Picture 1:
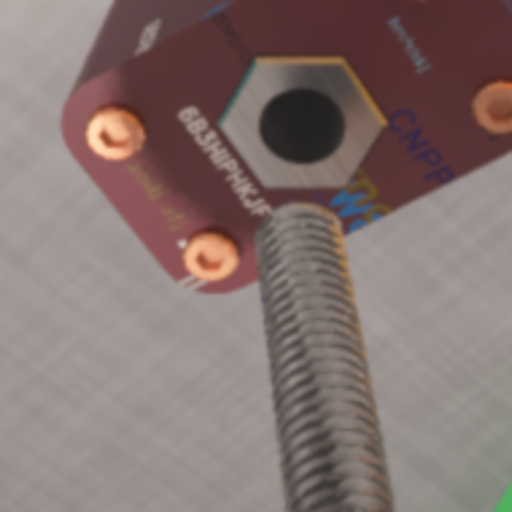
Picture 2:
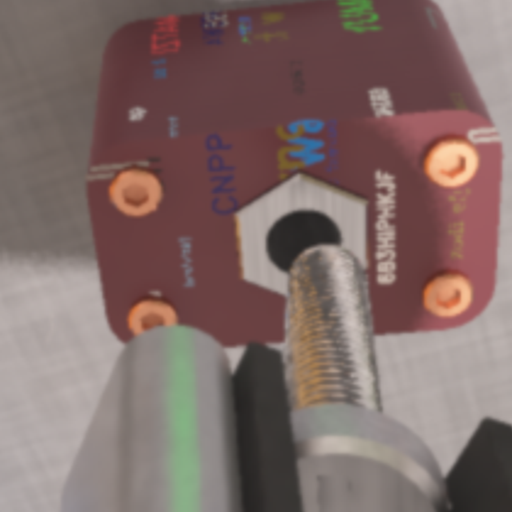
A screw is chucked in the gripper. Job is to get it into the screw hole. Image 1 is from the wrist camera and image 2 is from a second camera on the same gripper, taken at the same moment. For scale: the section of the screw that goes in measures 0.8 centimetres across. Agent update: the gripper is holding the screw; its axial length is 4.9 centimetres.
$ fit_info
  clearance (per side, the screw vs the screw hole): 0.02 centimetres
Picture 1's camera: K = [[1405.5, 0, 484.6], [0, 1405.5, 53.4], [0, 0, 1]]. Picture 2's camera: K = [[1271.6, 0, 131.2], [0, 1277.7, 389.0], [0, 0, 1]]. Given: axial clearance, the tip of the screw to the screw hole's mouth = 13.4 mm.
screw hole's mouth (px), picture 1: x=302, y=126
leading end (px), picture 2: x=327, y=280
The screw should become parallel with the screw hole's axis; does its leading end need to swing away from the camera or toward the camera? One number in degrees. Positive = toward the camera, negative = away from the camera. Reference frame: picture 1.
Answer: -6.4
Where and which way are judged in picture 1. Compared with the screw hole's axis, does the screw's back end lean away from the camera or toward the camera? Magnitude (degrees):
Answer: away, 6.4°
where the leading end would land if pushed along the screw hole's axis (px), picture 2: x=315, y=215
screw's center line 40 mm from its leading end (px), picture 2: x=333, y=478
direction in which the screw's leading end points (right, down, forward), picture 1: [-0.21, -0.54, 0.81]
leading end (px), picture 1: x=298, y=234
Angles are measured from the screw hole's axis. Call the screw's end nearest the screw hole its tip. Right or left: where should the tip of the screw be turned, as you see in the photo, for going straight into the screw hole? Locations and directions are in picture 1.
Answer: right
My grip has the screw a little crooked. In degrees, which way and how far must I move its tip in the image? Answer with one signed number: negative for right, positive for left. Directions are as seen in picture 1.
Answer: -10.2°
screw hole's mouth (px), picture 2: x=303, y=243
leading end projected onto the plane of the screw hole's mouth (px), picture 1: x=307, y=159
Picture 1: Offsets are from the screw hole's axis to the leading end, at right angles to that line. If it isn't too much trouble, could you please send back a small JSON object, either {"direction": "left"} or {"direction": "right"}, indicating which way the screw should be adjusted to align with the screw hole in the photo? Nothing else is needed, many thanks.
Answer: {"direction": "left"}
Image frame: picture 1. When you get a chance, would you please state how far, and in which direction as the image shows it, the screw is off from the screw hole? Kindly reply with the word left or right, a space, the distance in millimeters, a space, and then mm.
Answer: right 1 mm
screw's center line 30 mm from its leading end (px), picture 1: x=339, y=503
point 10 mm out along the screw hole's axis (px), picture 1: x=294, y=179
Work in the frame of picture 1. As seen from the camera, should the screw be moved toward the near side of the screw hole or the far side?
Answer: near
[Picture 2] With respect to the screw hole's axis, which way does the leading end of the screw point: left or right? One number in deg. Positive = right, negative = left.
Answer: 2.9
